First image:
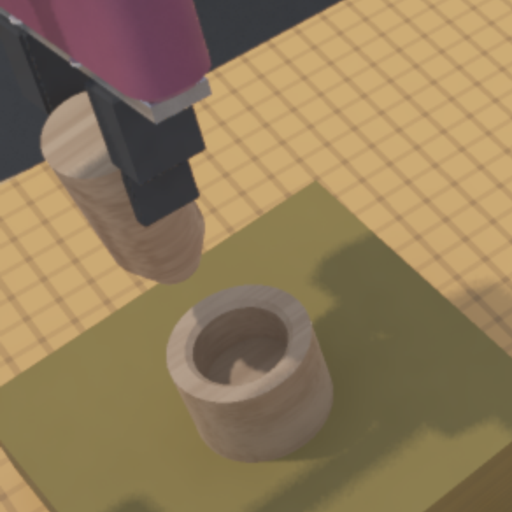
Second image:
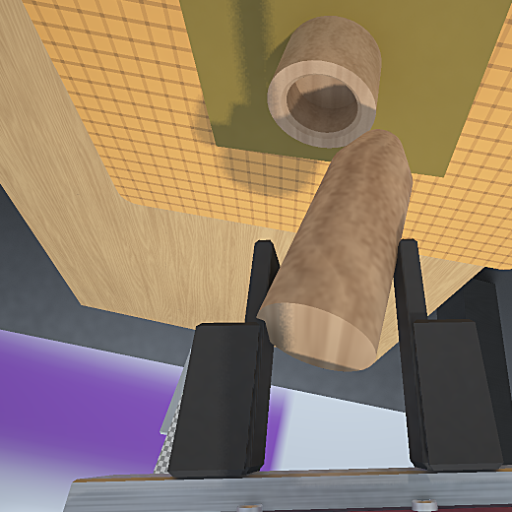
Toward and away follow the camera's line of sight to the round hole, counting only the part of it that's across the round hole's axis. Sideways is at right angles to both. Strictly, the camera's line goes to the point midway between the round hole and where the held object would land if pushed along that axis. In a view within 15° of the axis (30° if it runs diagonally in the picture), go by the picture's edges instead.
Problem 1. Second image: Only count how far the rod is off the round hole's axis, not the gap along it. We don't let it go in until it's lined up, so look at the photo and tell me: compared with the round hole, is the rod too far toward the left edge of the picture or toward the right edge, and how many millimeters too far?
Toward the right edge, 27 mm

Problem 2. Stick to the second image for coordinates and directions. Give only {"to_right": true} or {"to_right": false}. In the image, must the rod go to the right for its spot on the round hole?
{"to_right": false}

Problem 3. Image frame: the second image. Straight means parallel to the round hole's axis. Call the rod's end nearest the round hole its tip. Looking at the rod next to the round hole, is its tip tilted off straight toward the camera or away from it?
Its tip is tilted off away from the camera.

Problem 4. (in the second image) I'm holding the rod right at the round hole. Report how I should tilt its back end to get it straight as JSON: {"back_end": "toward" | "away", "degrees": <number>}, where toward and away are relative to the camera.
{"back_end": "away", "degrees": 6}

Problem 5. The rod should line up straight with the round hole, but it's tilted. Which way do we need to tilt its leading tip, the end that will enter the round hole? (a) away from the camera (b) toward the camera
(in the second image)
b

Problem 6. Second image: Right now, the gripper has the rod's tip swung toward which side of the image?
Right
